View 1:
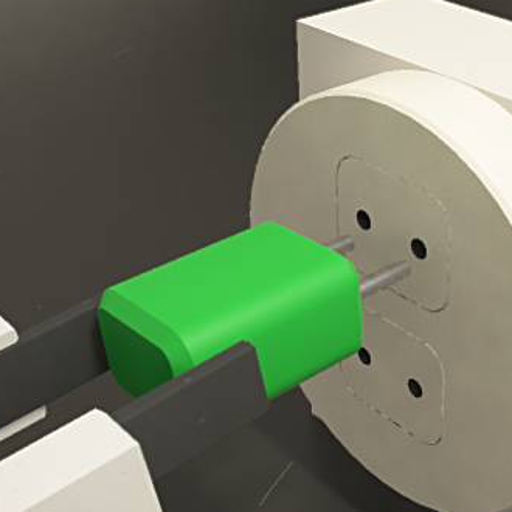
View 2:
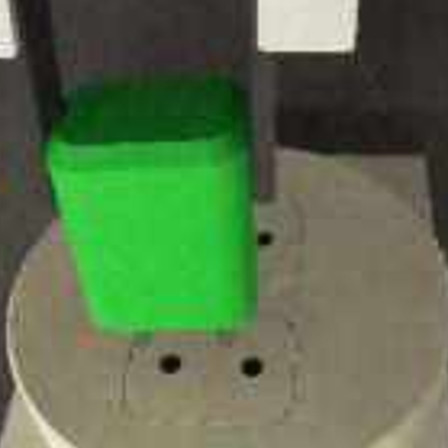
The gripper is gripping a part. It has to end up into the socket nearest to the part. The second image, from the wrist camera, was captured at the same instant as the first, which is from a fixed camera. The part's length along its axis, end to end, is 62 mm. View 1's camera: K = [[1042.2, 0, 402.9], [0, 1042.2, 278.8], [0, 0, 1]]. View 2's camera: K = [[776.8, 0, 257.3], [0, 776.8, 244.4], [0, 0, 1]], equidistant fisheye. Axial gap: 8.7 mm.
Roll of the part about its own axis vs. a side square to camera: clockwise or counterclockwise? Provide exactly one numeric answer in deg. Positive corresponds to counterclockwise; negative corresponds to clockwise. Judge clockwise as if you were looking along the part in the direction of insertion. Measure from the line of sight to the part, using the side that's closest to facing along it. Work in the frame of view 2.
-11

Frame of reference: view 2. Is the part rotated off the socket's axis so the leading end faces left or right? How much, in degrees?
Left, 1°
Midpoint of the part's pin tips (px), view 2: (185, 342)
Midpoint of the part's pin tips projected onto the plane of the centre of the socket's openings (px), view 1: (404, 241)

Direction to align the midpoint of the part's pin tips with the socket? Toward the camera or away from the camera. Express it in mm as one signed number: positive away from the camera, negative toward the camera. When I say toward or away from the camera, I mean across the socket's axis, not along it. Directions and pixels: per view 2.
-1.3

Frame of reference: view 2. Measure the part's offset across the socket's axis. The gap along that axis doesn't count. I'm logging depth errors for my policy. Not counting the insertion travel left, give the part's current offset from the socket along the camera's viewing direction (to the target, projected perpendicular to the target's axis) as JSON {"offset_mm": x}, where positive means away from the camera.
{"offset_mm": 1.3}
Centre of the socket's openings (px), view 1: (390, 234)

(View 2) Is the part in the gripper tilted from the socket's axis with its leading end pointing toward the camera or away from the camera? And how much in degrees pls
Toward, 1°
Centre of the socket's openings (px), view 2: (210, 365)
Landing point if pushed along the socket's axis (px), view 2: (190, 364)

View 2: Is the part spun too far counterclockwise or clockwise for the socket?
Counterclockwise

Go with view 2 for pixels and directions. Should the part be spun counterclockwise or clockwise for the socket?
Clockwise
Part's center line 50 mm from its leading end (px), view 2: (155, 166)
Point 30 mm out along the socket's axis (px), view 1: (291, 278)
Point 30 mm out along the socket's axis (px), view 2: (196, 280)
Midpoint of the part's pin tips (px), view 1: (377, 254)
